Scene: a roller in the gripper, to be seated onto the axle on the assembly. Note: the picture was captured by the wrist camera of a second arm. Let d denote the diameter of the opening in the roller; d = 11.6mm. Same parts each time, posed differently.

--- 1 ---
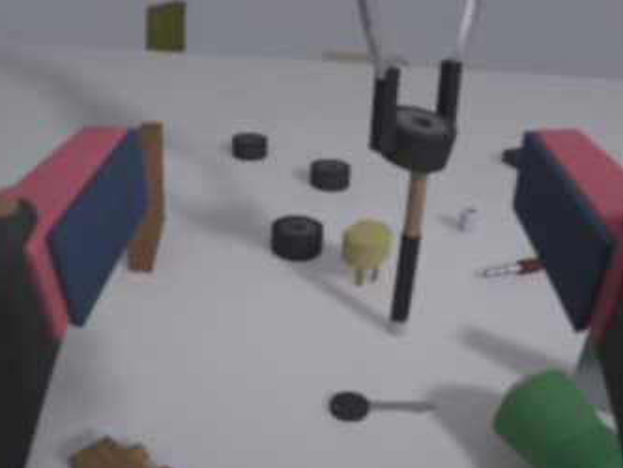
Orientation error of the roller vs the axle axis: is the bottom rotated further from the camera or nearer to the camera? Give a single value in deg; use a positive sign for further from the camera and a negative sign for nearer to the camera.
7
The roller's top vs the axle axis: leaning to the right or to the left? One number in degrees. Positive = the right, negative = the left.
10
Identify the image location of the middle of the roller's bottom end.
(411, 155)
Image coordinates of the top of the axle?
(419, 171)
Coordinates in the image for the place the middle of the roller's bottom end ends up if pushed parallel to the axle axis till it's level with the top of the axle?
(409, 168)

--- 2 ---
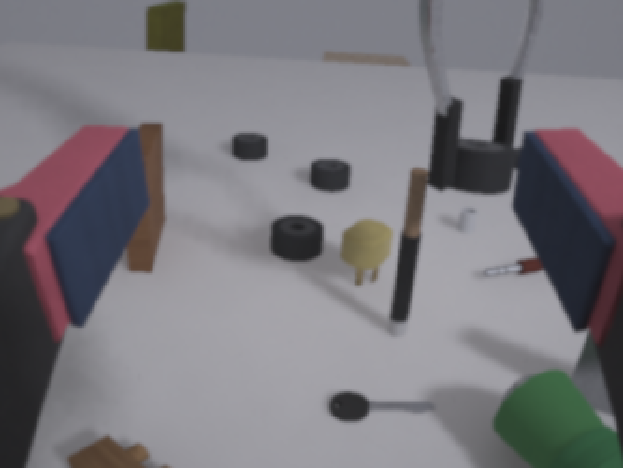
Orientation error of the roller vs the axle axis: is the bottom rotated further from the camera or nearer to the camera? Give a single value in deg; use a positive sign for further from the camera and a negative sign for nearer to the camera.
-9
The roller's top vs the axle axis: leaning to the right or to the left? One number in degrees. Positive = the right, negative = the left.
1
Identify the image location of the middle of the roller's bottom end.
(471, 184)
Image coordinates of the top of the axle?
(419, 171)
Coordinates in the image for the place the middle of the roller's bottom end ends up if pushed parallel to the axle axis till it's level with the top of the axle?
(470, 190)

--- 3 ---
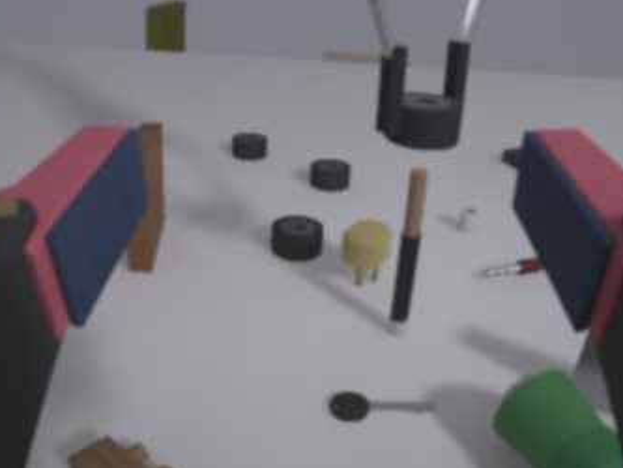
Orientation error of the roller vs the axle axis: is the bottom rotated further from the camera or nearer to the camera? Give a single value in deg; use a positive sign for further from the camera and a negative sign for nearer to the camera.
0
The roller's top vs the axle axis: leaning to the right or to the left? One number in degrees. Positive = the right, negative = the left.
0
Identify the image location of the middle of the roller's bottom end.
(421, 138)
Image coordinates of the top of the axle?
(419, 171)
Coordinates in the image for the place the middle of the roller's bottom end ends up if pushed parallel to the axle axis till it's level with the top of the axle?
(417, 173)
